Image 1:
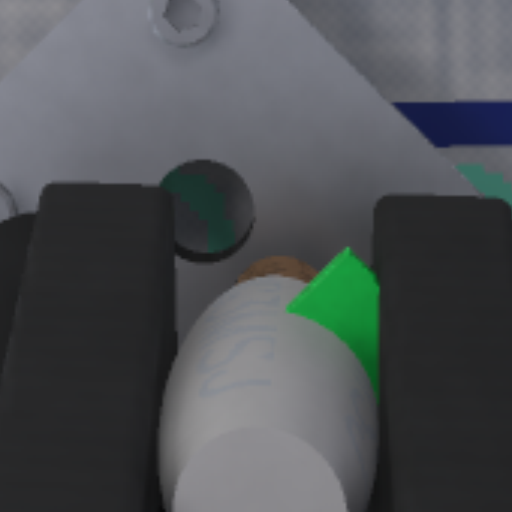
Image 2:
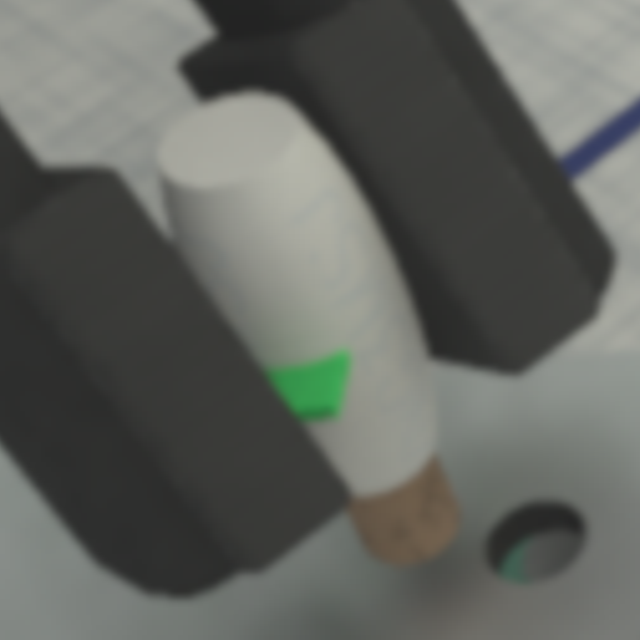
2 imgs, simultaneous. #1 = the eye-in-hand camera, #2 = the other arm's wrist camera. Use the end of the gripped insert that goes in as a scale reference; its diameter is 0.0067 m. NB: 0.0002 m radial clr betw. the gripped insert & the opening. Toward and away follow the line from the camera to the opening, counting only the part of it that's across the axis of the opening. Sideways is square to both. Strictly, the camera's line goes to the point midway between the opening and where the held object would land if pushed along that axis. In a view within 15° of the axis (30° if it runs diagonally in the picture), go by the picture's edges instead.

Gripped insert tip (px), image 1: (281, 305)
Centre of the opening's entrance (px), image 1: (203, 211)
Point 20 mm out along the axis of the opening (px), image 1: (185, 277)
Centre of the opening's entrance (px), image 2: (536, 541)
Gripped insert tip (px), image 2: (412, 527)
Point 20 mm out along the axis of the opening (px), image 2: (449, 344)
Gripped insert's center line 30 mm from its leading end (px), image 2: (253, 193)
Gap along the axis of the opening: 2 mm
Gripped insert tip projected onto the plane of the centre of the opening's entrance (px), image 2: (423, 549)
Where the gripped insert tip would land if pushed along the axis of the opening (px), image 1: (281, 296)

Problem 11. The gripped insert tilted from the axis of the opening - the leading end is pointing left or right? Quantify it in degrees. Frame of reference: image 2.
Left, 0.9°

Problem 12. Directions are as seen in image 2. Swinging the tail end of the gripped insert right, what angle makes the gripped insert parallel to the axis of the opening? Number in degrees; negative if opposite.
-0.9

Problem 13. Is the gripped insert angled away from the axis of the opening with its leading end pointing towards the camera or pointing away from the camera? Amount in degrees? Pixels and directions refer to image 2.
Towards, 2.4°

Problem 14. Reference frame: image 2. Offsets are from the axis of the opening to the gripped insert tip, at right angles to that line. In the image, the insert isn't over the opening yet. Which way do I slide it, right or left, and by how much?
Right, 7 mm

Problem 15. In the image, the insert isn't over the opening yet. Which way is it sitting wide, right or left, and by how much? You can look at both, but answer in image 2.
Left, 7 mm

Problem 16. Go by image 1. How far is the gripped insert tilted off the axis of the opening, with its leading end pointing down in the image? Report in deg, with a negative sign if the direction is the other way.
-2.0
